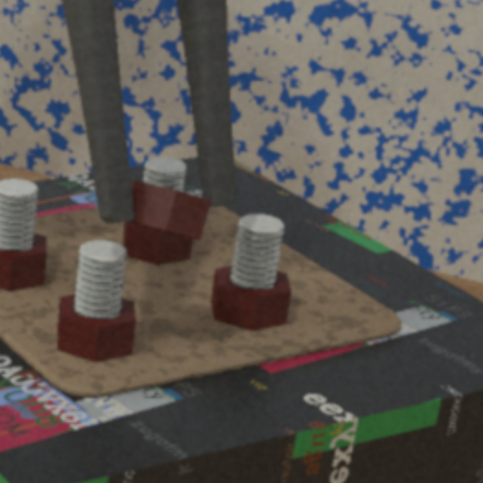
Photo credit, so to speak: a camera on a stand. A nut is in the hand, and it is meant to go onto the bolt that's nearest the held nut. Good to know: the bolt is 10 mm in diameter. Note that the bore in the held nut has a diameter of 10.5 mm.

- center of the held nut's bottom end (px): (159, 230)
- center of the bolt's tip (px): (103, 249)
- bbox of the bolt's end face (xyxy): [80, 240, 126, 258]
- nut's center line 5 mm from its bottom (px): (166, 206)
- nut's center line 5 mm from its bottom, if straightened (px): (162, 207)
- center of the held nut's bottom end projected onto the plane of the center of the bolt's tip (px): (156, 252)

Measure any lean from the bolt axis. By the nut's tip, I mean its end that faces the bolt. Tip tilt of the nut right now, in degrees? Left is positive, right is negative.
+9.2°

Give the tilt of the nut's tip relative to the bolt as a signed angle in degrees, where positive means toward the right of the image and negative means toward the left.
-9.2°

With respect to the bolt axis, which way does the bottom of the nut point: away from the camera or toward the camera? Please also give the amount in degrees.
toward, 22.8°

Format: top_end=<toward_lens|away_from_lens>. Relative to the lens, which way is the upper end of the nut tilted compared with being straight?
top_end=away_from_lens
